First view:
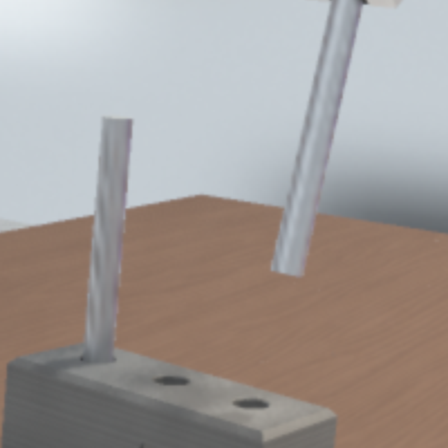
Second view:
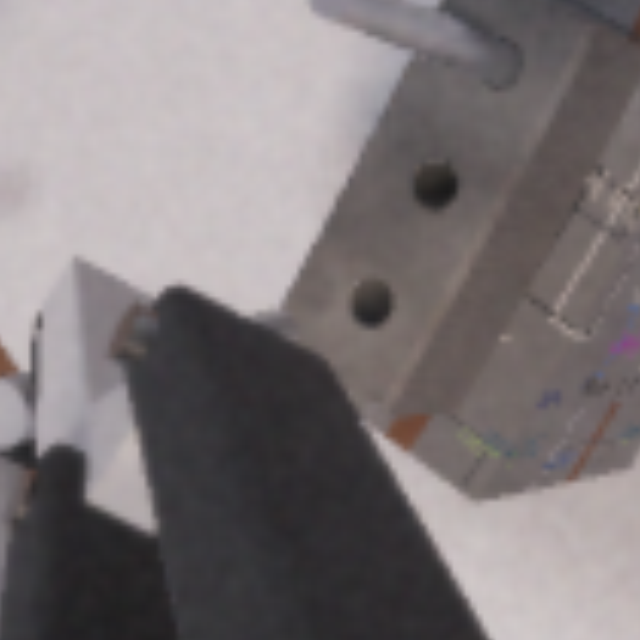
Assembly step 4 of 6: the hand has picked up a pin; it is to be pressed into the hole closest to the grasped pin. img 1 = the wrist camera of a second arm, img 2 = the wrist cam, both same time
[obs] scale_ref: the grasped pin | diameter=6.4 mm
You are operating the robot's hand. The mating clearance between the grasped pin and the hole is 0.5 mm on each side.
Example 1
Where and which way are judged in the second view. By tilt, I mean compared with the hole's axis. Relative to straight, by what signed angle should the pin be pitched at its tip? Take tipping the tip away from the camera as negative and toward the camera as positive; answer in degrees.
+11°

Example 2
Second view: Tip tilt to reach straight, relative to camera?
11° toward the camera.

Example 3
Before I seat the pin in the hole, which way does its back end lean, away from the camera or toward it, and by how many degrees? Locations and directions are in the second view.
Toward the camera, by 11 degrees.

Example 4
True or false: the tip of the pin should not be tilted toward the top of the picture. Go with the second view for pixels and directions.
True

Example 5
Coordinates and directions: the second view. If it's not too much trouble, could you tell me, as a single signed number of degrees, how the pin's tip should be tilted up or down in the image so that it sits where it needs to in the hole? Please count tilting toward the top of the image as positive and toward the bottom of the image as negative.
-6°

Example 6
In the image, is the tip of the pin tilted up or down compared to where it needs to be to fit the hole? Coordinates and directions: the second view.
up

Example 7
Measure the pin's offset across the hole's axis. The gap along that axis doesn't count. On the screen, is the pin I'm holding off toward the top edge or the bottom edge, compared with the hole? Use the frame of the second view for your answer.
bottom

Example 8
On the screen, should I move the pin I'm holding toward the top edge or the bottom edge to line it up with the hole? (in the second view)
top
